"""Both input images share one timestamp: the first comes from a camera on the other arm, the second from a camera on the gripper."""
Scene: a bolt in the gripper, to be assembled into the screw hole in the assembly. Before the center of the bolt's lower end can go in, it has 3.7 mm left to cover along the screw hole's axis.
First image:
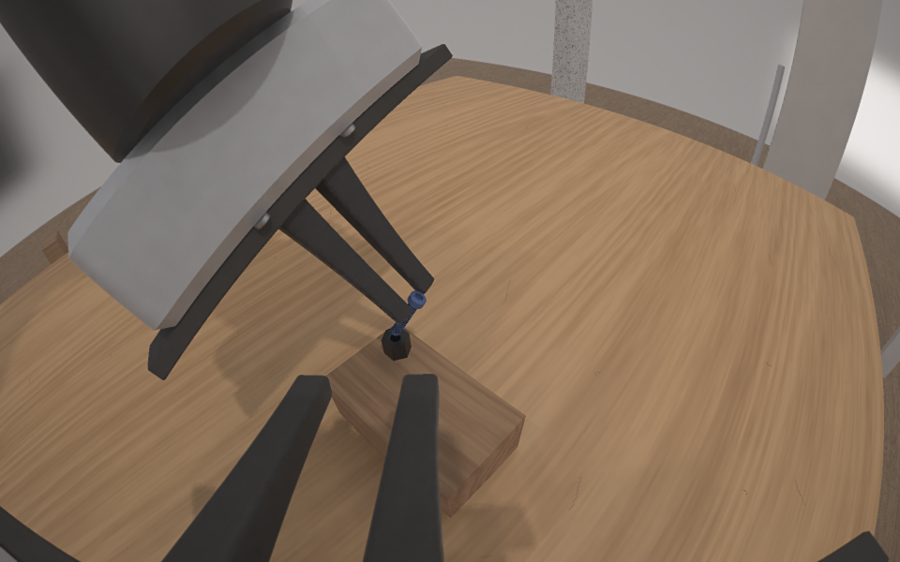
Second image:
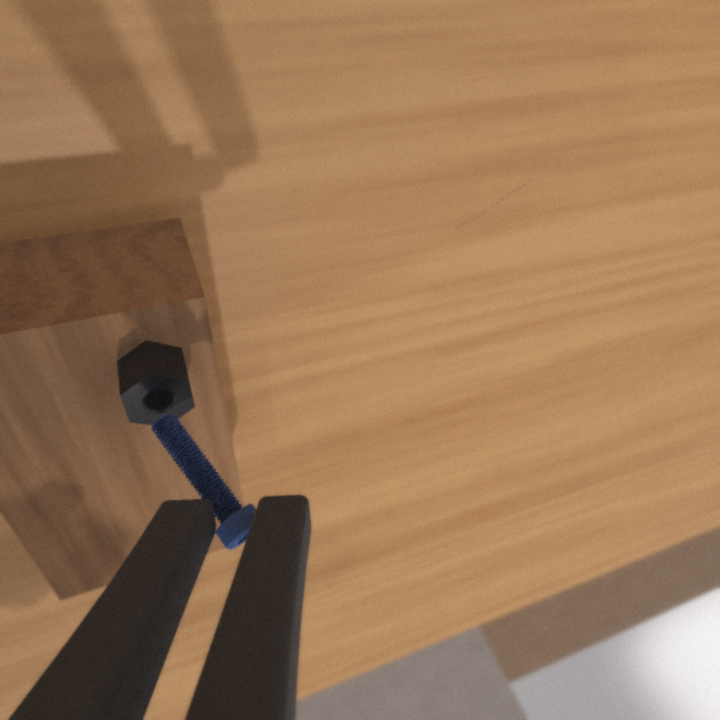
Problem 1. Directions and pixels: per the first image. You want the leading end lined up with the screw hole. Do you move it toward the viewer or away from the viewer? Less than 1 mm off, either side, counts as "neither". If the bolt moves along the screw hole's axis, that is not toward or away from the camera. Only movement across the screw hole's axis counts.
neither
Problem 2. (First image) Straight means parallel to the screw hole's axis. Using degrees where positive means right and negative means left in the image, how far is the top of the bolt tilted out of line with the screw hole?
30°
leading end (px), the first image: (395, 332)
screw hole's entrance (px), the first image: (395, 337)
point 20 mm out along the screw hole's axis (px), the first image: (387, 301)
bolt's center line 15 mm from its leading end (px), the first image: (411, 307)
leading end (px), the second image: (162, 421)
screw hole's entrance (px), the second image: (159, 401)
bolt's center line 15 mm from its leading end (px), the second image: (221, 501)
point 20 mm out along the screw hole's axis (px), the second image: (176, 506)
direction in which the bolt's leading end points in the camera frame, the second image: [-0.64, -0.72, 0.26]
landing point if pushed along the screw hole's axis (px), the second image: (159, 404)
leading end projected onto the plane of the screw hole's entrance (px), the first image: (396, 338)
